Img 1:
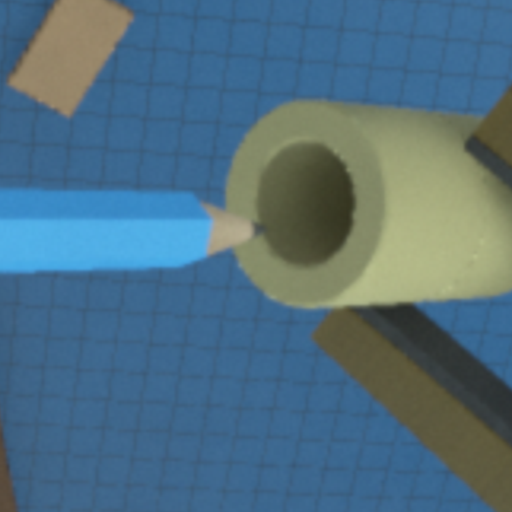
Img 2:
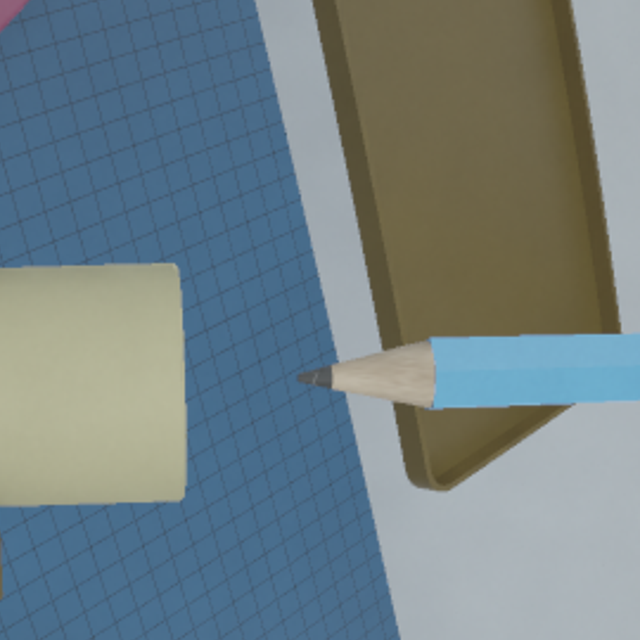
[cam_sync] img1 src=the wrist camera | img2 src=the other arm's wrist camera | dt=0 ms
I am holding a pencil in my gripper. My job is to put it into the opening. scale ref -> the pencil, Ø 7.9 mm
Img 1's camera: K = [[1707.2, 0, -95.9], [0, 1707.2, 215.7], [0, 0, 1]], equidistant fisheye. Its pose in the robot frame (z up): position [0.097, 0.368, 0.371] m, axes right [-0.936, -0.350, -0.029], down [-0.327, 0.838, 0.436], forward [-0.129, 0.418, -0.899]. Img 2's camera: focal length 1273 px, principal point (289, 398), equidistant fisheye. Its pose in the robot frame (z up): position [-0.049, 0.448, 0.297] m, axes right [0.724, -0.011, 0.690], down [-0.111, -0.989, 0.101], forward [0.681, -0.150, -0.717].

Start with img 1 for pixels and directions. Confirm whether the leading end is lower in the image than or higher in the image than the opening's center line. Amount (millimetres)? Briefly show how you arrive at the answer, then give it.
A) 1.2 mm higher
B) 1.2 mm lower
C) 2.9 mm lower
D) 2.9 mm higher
Leading end at (263, 229), opening at (302, 203)
Gap along the axis ≈ 11.4 mm
Pushed straight in, it lands at (325, 229)
Its miss has a component of 25.6 px toward the bottom of the picture
Scale that way ≈ 8.83 px/mm
Offset = 25.6 / 8.83 = 2.9 mm
Final answer: C
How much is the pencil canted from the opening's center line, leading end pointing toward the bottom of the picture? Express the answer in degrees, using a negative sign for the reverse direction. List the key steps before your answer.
Leading end at (263, 229)
30 mm back along its center line: (67, 230)
If it were straight, that would be at (67, 229)
The difference has a component of 1.0 px toward the bottom of the picture
At about 10.5 px/mm, that's 1.0 / 10.5 = 0.1 mm
Its back end leans asin(0.1 / 30) = 0° that way
Final answer: 0
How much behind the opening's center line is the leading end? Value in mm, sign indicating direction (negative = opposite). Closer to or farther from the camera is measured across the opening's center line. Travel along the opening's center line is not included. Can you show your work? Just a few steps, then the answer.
Img 1: leading end at (263, 229), opening at (302, 203)
Img 2: leading end at (298, 378), opening at (180, 382)
Let g be the gap along the axis, d the offset away from img 1's camera, and s the offset downward in img 1
s ≈ 2.9 mm
In img 1 it looks 4.2 mm out along the axis: 0.6 g + 0.8 d - 0.01 s = 4.2
In img 2 it looks 11.5 mm out along the axis: 1.0 g - 0.03 d + 0.03 s = 11.5
Solving: g = 11.3 mm, d = -3.2 mm
Final answer: -3.2
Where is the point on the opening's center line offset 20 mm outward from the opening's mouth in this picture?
(188, 201)
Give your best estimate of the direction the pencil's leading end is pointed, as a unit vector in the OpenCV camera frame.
[0.77, 0.00, 0.63]
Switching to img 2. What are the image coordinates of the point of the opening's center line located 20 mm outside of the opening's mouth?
(376, 376)
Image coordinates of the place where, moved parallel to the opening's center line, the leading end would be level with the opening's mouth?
(181, 381)
